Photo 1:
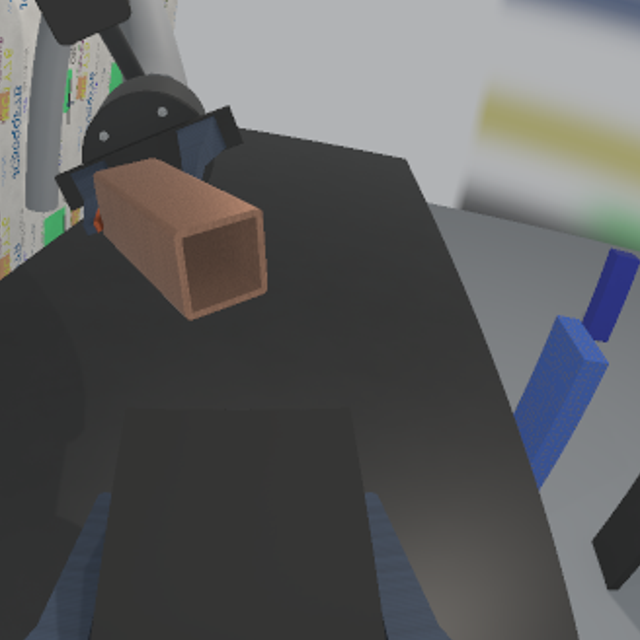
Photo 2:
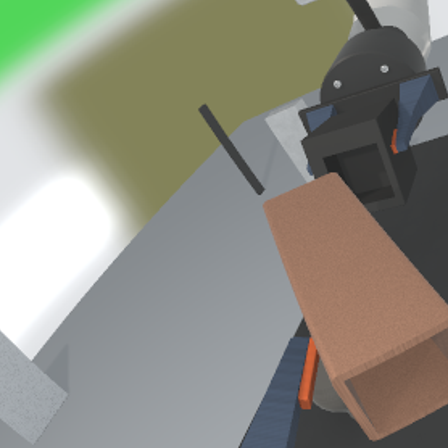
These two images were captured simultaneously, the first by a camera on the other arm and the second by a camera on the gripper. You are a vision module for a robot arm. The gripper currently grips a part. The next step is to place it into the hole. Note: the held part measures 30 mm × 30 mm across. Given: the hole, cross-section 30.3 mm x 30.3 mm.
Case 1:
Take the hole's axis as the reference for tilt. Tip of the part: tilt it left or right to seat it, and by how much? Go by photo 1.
Left by 30°

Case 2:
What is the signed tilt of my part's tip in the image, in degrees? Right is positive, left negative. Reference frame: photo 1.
30°

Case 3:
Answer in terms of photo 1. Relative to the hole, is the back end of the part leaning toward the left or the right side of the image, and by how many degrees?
Toward the left side, 30 degrees

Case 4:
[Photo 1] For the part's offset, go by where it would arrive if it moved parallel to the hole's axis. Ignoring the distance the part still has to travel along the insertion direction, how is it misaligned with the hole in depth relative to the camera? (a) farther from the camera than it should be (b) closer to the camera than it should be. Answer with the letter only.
b

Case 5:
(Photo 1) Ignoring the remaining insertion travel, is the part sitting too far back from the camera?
No.

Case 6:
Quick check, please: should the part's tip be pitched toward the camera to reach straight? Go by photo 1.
No

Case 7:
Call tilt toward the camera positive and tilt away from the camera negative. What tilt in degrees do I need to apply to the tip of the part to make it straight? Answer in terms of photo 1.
-15°

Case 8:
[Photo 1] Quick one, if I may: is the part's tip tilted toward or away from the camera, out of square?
Toward

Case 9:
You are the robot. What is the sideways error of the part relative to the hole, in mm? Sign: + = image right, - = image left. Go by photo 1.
-2.1 mm

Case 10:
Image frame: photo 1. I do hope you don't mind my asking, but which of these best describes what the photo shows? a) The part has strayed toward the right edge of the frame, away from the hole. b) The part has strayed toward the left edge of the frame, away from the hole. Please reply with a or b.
b

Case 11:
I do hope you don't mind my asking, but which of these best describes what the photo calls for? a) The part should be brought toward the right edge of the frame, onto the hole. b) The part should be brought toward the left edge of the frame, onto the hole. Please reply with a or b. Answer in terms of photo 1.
a
